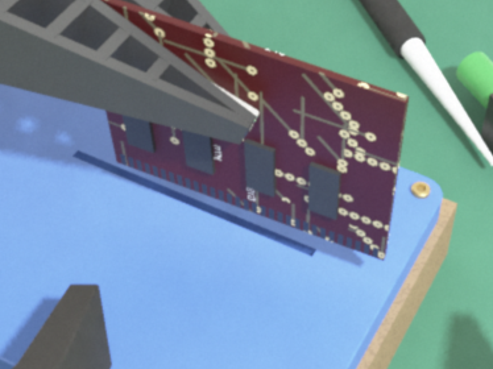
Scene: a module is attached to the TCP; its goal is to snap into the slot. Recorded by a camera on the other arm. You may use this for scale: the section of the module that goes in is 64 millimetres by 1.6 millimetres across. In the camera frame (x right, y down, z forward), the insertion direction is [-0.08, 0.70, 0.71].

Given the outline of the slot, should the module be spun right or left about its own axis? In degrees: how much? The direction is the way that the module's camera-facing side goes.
Left, 4°
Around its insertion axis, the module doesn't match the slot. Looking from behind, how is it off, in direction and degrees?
Counter-clockwise by 4°
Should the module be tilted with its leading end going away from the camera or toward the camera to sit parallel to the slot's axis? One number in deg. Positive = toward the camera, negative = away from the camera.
4
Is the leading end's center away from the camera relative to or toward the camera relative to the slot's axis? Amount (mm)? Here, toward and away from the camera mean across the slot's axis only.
Toward, 13 mm
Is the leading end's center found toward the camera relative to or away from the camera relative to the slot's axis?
Toward
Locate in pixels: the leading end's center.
[248, 208]
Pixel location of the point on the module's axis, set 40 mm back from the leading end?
[241, 79]
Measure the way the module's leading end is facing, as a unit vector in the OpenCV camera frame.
[-0.08, 0.64, 0.76]
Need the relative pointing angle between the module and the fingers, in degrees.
72°
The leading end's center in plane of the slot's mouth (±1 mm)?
No
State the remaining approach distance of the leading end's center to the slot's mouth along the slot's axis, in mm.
11 mm
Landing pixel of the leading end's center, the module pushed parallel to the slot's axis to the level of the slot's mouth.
[249, 239]
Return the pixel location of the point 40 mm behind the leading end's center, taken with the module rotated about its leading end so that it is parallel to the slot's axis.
[243, 68]
